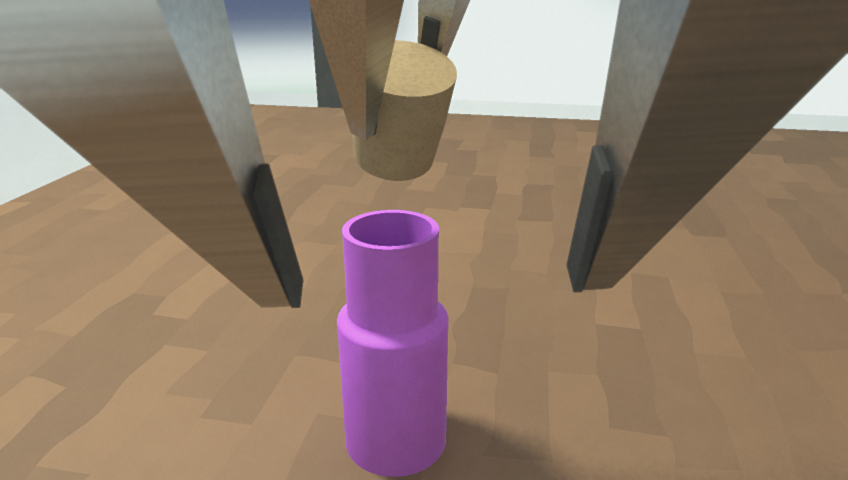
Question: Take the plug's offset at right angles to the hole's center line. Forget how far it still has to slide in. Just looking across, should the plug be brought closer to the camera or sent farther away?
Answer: farther away
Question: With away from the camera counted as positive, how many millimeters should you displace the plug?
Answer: 7 mm
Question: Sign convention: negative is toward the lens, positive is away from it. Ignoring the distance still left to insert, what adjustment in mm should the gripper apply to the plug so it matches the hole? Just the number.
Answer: 7
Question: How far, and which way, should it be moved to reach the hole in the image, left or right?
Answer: 2 mm left
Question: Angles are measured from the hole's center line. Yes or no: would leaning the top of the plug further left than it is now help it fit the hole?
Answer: yes
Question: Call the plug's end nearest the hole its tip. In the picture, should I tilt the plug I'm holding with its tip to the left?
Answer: No
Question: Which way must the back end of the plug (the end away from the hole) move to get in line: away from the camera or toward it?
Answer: Away from the camera
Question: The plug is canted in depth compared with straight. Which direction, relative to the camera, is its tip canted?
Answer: Away from the camera
